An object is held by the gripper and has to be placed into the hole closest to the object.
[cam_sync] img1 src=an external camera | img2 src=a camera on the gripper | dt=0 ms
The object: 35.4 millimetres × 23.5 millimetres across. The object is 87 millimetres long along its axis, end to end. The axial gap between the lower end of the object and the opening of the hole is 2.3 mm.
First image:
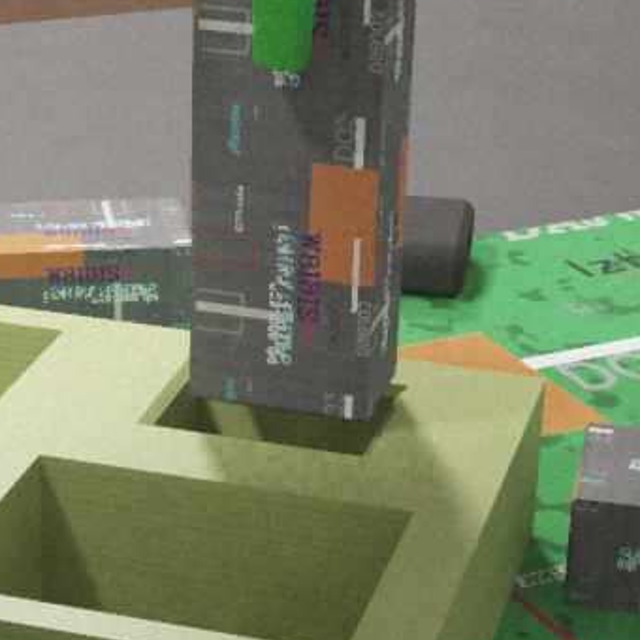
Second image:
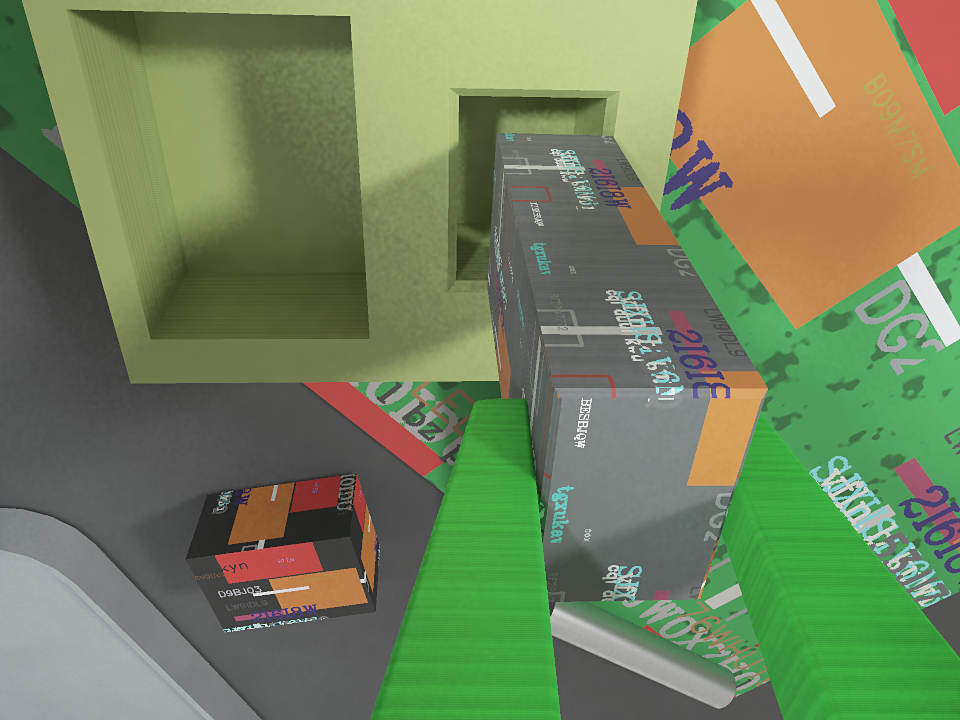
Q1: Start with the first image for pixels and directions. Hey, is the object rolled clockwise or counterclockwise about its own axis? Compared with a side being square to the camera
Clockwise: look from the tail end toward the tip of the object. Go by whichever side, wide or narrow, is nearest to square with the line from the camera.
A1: Clockwise

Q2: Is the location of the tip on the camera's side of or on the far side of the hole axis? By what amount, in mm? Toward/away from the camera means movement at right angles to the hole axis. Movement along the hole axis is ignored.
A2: 3.1 mm to the far side

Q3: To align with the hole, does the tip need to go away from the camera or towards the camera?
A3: Towards

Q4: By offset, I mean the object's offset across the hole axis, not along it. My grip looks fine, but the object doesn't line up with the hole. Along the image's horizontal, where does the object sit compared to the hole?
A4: To the right of it.
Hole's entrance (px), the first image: (275, 404)
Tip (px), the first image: (293, 387)
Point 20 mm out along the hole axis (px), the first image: (277, 309)
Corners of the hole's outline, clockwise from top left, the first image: (195, 360), (396, 388), (361, 451), (149, 420)
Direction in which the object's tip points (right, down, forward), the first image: [-0.01, 0.91, 0.42]
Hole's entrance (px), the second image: (527, 199)
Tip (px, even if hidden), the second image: (546, 215)
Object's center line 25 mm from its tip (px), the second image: (563, 269)
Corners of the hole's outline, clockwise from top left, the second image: (459, 98), (608, 101), (585, 284), (456, 284)
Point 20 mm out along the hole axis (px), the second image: (538, 239)
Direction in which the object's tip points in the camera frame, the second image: [-0.06, -0.57, 0.82]
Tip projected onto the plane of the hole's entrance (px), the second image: (544, 210)
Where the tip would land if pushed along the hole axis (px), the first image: (293, 398)
